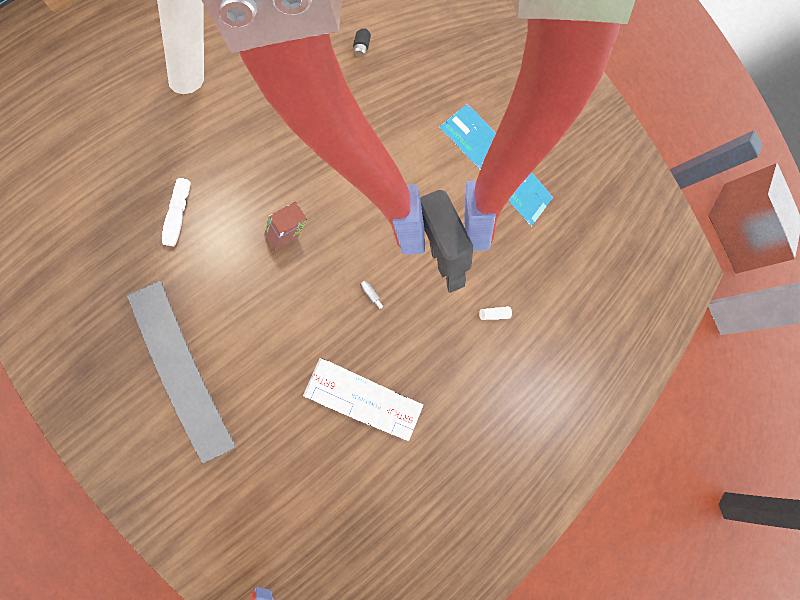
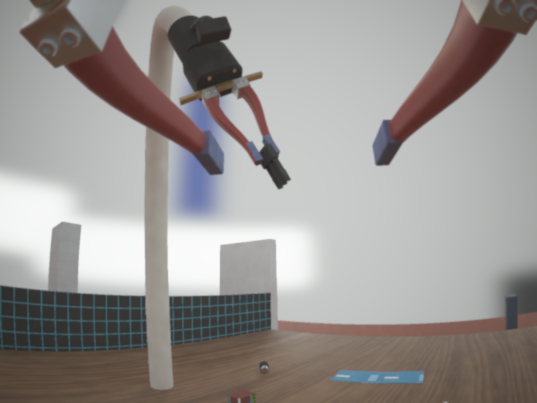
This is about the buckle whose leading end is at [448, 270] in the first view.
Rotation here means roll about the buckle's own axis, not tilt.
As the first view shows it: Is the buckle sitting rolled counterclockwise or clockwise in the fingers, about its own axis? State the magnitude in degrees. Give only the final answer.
Counterclockwise, 21°
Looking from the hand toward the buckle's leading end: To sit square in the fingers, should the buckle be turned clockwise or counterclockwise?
Clockwise
